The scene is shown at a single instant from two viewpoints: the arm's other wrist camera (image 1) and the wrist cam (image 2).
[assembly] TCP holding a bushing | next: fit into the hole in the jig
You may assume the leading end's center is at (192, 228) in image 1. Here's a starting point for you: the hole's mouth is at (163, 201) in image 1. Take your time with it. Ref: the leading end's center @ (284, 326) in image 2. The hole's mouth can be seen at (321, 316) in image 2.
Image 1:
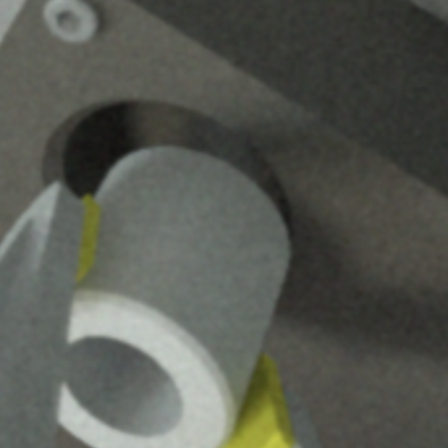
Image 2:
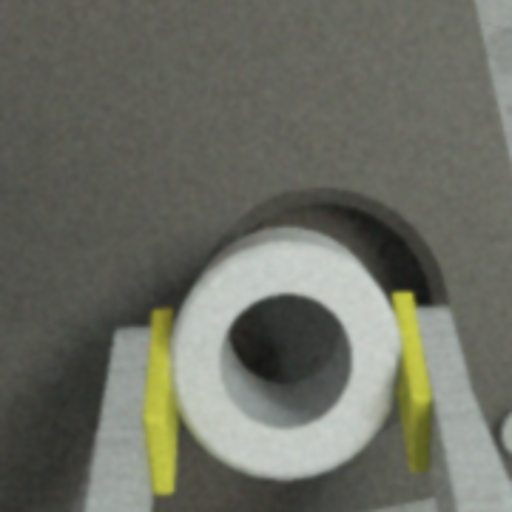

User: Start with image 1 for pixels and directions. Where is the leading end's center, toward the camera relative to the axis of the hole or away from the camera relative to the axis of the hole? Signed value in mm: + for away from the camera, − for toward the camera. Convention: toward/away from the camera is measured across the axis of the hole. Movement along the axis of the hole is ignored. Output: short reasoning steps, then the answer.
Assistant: Leading end at (192, 228), hole at (163, 201)
Gap along the axis ≈ 1.2 mm
Pushed straight in, it lands at (195, 220)
Its miss has a component of 6.3 px away from the camera
Scale that way ≈ 5.73 px/mm
Offset = 6.3 / 5.73 = 1.1 mm
Final answer: +1.1

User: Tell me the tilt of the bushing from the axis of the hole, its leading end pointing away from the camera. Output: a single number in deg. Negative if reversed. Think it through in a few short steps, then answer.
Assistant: Leading end at (192, 228)
20 mm back along its center line: (131, 363)
If it were straight, that would be at (144, 374)
The difference has a component of 4.1 px toward the camera
At about 5.91 px/mm, that's 4.1 / 5.91 = 0.7 mm
Its tail end leans asin(0.7 / 20) = 2° that way, so its leading end points away from the camera
Final answer: +2

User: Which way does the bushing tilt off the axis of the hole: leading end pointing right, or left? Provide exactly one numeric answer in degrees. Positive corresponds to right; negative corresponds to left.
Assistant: +5
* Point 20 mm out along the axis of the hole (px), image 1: (111, 341)
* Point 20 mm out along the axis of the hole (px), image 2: (311, 345)
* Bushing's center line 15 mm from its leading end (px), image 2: (285, 347)
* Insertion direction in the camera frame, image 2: [0.02, 0.08, 1.00]
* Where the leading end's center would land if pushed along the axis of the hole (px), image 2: (285, 324)
